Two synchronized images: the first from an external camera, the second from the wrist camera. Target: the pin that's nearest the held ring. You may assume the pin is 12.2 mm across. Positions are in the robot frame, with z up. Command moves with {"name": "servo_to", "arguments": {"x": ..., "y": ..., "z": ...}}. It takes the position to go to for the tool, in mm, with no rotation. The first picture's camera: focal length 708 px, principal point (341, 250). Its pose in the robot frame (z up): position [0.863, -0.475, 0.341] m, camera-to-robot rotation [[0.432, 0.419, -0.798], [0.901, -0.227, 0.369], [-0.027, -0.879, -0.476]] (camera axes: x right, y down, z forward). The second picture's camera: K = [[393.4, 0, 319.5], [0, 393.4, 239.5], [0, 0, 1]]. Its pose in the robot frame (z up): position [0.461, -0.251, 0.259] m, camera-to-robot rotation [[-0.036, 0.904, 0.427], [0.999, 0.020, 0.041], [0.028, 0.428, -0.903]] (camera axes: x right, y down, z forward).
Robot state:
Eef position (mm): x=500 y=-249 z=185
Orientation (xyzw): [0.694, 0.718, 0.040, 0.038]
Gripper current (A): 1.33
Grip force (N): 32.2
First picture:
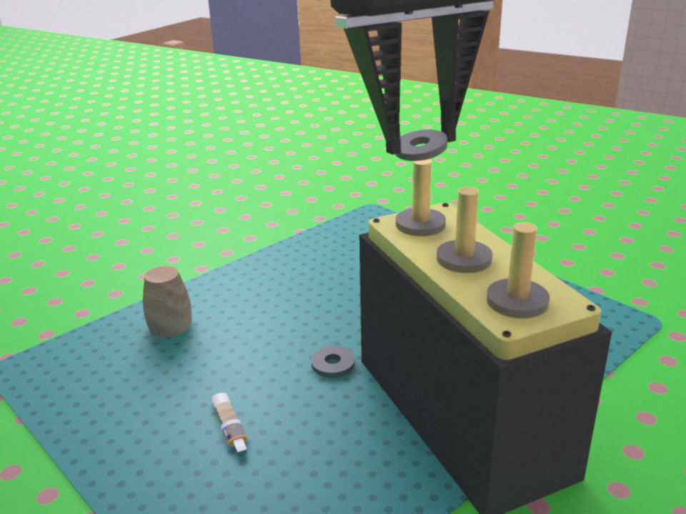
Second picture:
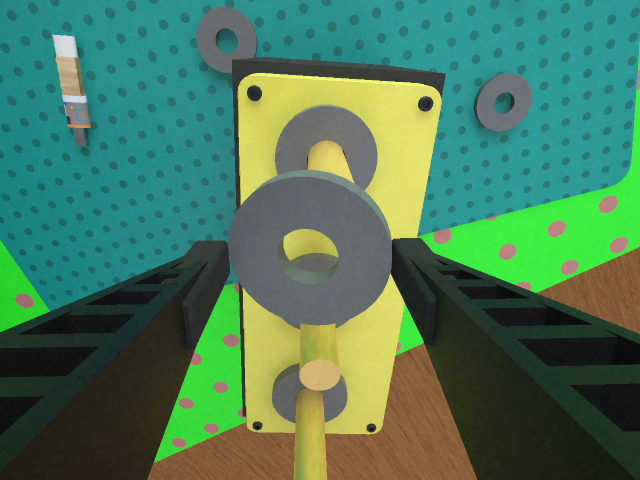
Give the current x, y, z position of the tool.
x=500 y=-249 z=185

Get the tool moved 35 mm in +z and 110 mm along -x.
{"name": "servo_to", "arguments": {"x": 390, "y": -249, "z": 220}}
